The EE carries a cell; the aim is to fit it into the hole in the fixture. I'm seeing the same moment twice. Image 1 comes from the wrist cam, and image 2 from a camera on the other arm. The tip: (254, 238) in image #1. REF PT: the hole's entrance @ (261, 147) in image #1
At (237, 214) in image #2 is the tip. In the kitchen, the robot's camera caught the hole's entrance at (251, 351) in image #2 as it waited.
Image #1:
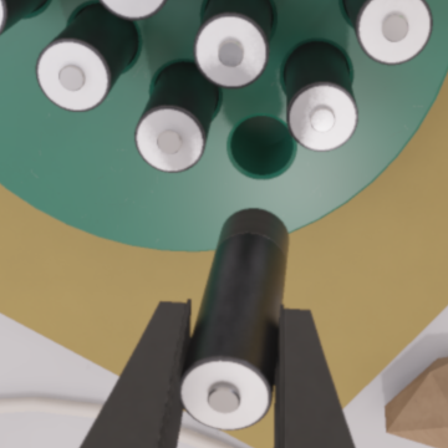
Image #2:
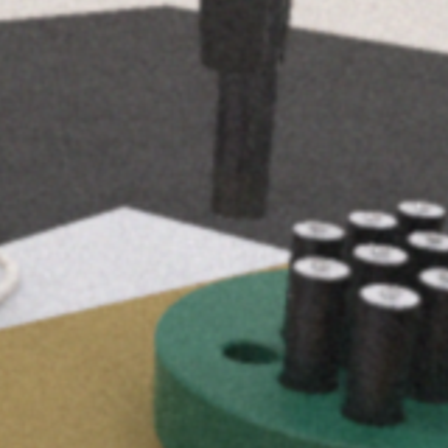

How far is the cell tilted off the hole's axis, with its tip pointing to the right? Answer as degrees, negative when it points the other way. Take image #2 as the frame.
-1
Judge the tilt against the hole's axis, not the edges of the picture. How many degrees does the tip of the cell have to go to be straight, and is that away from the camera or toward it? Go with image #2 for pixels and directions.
3°, away from the camera
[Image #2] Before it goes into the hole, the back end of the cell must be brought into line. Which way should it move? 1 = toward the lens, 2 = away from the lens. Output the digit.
1
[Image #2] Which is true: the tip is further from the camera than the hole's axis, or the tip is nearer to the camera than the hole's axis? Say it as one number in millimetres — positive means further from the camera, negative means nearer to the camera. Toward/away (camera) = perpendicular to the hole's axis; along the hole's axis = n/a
+1.7
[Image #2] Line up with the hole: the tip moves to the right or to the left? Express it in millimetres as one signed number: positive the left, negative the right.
-5.7
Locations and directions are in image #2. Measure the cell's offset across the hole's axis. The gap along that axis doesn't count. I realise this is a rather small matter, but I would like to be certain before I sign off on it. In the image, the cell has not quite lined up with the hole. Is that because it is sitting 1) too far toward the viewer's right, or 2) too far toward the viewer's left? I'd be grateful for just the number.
2
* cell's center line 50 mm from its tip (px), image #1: (224, 396)
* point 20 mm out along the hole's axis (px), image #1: (259, 181)
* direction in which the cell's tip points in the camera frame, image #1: [0.05, -0.51, 0.86]
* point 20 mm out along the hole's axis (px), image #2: (256, 278)
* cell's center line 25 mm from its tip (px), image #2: (245, 105)
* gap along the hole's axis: 35.2 mm
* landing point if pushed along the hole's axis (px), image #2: (230, 347)
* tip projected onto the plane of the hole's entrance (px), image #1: (259, 170)
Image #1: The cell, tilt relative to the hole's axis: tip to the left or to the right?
right
